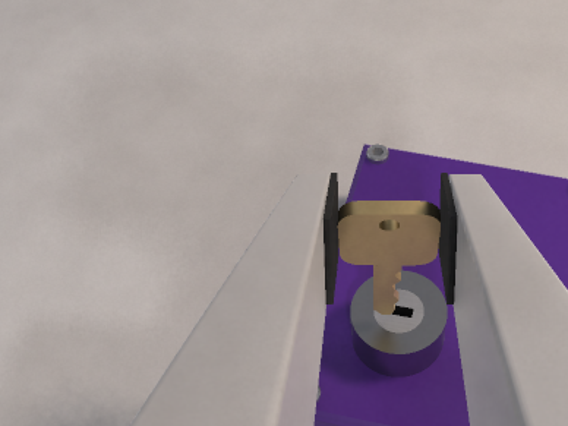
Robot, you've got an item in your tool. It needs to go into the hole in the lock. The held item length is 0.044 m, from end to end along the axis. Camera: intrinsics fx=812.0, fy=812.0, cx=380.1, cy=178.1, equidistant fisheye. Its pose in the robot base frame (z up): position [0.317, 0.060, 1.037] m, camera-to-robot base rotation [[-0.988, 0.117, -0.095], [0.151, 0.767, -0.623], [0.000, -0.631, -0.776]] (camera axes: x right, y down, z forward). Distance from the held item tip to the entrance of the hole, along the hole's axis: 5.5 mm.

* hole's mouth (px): (398, 310)
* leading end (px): (386, 311)
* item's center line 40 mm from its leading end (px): (389, 220)
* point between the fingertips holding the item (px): (389, 212)
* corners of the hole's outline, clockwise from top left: (386, 303), (413, 308), (411, 318), (383, 312)
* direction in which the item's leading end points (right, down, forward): [-0.01, 0.57, 0.82]
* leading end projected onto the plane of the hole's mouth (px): (386, 322)
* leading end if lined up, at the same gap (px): (399, 299)
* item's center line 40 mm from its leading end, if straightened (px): (387, 207)
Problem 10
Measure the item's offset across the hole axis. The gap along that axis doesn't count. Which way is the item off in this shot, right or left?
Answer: It's off to the left.
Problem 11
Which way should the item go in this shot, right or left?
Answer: It should go right.
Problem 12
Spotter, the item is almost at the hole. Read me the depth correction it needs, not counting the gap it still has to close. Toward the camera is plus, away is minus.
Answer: -3 mm
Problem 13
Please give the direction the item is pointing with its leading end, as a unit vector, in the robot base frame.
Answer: [0.00, -0.07, -1.00]
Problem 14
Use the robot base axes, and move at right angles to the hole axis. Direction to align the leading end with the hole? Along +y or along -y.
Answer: -y
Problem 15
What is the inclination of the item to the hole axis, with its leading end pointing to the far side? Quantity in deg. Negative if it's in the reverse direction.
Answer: +4
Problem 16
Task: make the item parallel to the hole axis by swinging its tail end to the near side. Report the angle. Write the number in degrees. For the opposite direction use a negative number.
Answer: -4
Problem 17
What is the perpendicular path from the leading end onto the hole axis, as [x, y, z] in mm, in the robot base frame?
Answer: [-3.4, -2.7, 0.0]
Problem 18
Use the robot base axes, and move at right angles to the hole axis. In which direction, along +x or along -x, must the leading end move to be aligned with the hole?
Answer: -x
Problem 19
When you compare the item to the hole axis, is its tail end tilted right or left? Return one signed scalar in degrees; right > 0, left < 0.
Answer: 0
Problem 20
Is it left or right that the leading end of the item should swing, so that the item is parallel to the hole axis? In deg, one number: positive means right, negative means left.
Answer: 0
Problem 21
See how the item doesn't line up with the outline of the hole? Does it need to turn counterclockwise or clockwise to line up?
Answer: clockwise
